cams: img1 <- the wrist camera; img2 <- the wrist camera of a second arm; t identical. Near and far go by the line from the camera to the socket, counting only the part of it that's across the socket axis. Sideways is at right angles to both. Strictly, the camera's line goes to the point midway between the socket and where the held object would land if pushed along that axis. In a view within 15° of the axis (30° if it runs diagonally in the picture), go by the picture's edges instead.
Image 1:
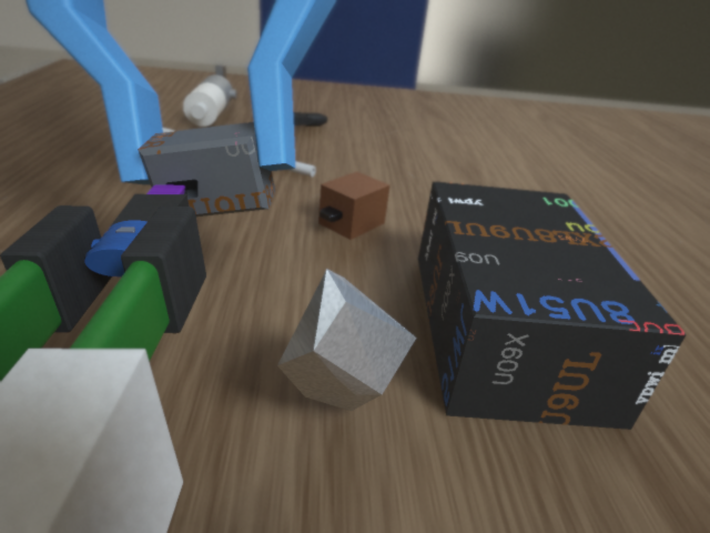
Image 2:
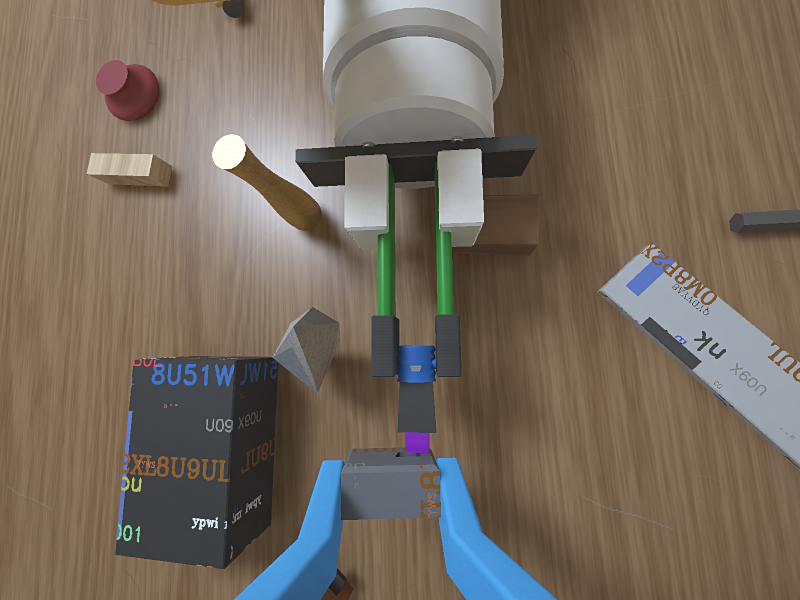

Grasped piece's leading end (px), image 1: (170, 192)
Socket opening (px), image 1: (183, 189)
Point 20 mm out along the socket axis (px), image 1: (160, 221)
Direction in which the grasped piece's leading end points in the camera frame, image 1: [0.00, -0.53, 0.85]
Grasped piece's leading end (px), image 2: (417, 450)
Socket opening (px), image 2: (408, 454)
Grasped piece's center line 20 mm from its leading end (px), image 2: (416, 395)
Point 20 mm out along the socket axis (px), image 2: (407, 398)
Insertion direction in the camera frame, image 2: [0.01, 0.99, -0.12]
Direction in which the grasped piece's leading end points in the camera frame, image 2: [0.01, 0.99, -0.12]
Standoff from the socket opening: 1.1 mm
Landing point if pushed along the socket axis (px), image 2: (417, 453)
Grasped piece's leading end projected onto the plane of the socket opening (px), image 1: (172, 191)

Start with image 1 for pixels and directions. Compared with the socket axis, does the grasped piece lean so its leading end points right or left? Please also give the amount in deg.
0 degrees

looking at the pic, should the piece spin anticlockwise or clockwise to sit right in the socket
anticlockwise

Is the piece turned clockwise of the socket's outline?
Yes.

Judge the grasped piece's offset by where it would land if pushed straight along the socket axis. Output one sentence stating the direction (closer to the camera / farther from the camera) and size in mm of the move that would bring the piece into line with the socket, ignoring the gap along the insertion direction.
Move it 2.7 mm closer to the camera.
